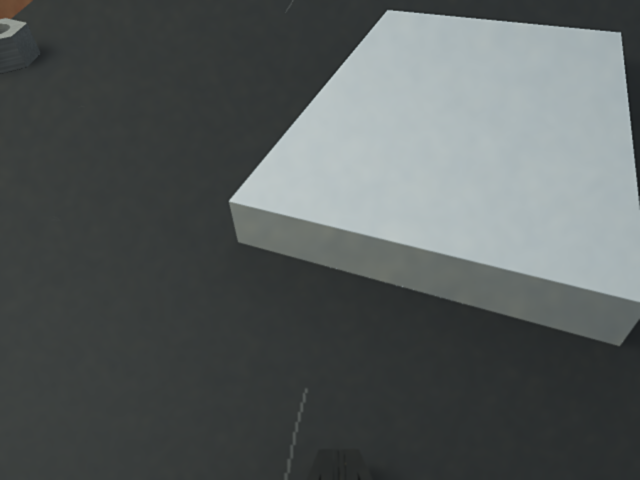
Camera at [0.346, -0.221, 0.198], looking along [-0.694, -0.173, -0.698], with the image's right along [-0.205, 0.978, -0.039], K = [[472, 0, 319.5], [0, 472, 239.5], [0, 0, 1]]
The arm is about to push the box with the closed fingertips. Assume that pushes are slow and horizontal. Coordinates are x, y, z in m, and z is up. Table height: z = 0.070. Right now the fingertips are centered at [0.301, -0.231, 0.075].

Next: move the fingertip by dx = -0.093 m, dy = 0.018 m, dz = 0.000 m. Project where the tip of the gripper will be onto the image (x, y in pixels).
[428, 223]

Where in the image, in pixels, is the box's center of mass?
[462, 119]

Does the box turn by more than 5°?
No.
